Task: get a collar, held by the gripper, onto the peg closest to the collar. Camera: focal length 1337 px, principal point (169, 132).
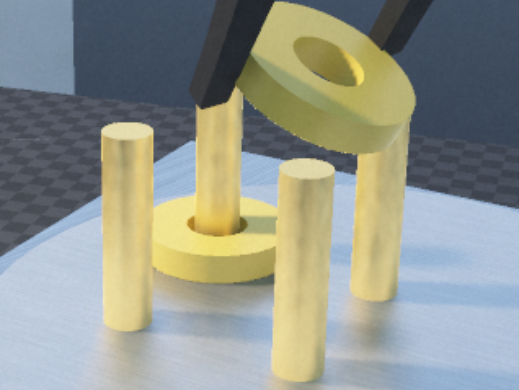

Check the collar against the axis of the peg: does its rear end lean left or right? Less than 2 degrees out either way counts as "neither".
right

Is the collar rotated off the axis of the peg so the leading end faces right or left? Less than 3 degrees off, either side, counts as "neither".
left

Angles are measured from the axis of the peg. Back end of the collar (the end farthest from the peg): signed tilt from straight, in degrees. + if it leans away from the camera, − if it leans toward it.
-13°

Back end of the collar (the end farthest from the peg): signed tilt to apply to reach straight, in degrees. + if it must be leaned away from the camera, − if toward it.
13°

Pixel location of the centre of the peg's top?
(306, 168)

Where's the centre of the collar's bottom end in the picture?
(311, 90)

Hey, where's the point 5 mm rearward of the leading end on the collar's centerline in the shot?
(322, 71)

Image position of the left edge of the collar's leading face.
(224, 52)

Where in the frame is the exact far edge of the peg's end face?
(307, 158)

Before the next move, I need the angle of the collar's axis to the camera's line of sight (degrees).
62 degrees

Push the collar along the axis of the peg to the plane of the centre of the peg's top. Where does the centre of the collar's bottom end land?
(307, 168)
